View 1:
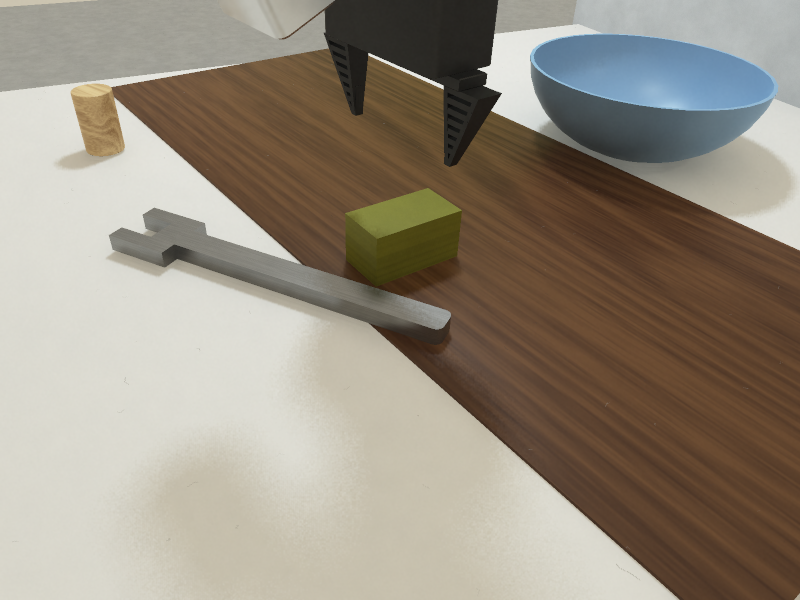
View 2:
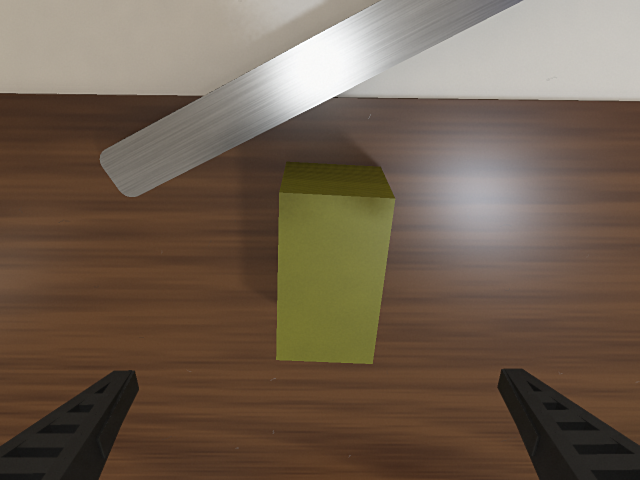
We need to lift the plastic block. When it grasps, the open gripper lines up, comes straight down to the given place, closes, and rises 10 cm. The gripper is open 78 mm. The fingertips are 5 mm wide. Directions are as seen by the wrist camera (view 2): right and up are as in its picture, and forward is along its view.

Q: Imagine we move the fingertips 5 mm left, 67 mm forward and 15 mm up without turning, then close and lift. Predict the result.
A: It's held firmly, and lifts cleanly.

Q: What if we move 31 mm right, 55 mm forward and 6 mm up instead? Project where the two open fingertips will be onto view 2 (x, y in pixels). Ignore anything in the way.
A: [295, 311] and [524, 310]

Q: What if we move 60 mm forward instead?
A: [207, 327] and [430, 326]
